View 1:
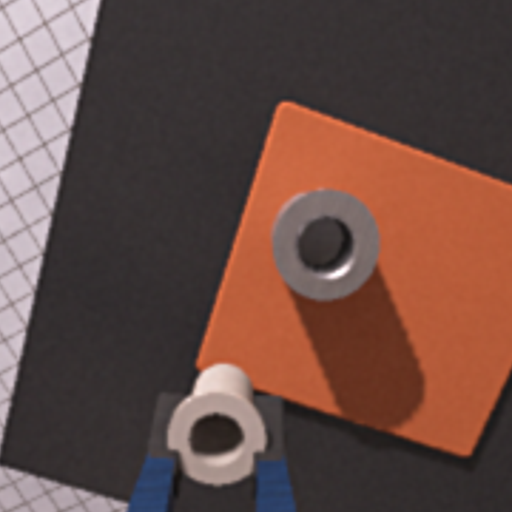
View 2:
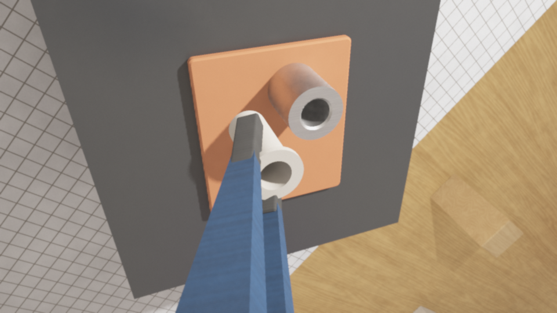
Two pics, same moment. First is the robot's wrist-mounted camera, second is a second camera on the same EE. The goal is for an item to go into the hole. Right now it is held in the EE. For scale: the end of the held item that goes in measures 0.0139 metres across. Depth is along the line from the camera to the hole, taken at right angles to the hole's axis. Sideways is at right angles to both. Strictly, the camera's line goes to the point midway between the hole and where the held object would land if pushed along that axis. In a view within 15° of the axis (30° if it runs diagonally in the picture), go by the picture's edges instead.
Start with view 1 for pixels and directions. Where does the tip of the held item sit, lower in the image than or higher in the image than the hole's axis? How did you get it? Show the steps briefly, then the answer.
Tip at (224, 393), hole at (326, 246)
Gap along the axis ≈ 22.9 mm
Pushed straight in, it lands at (227, 368)
Its miss has a component of 122.3 px toward the bottom of the picture
Scale that way ≈ 3.84 px/mm
Offset = 122.3 / 3.84 = 31.8 mm
=> lower
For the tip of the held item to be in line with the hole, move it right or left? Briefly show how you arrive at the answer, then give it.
Tip at (224, 393), hole at (326, 246)
Gap along the axis ≈ 22.9 mm
Pushed straight in, it lands at (227, 368)
Its miss has a component of 97.1 px left
Scale that way ≈ 3.83 px/mm
Offset = 97.1 / 3.83 = 25.4 mm
=> right
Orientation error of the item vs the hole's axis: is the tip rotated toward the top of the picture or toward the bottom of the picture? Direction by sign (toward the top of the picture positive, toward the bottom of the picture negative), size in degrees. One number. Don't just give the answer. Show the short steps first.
Tip at (224, 393)
30 mm back along its center line: (217, 437)
If it were straight, that would be at (217, 437)
The difference has a component of 0.0 px toward the top of the picture
At about 4.85 px/mm, that's 0.0 / 4.85 = 0.0 mm
Its back end leans asin(0.0 / 30) = 0° that way
=> 0
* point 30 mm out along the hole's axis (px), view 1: (340, 257)
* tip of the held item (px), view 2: (247, 127)
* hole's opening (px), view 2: (316, 114)
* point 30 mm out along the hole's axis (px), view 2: (347, 148)
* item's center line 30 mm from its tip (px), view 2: (274, 173)
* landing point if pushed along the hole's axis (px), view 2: (231, 101)
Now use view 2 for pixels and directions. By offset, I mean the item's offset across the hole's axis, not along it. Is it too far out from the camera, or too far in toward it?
Too far in toward the camera, 31.6 mm.
